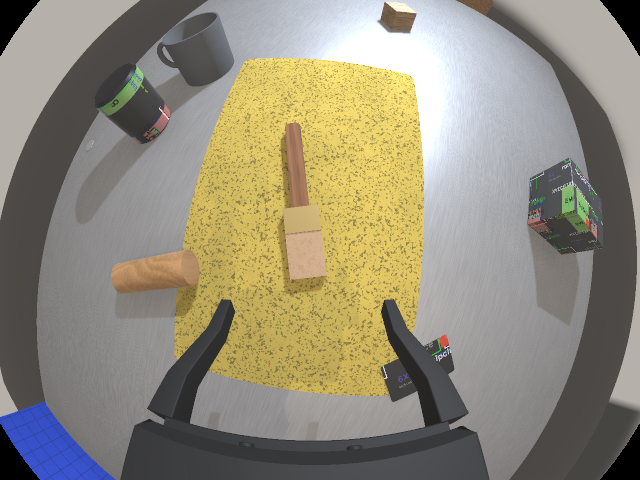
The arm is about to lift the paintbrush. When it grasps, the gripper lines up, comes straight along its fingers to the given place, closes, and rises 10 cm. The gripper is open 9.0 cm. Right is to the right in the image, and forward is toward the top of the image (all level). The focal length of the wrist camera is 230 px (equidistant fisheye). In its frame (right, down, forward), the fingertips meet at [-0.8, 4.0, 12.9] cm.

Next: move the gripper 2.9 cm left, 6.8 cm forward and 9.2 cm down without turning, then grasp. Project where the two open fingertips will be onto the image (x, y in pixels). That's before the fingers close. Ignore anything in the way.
[239, 226] and [326, 225]

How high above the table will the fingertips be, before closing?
0.8 cm

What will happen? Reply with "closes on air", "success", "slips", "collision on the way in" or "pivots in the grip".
success

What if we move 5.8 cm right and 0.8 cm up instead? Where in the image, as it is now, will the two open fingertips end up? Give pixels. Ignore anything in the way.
[329, 311] and [467, 300]

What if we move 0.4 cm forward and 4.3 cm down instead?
[252, 294] and [367, 293]
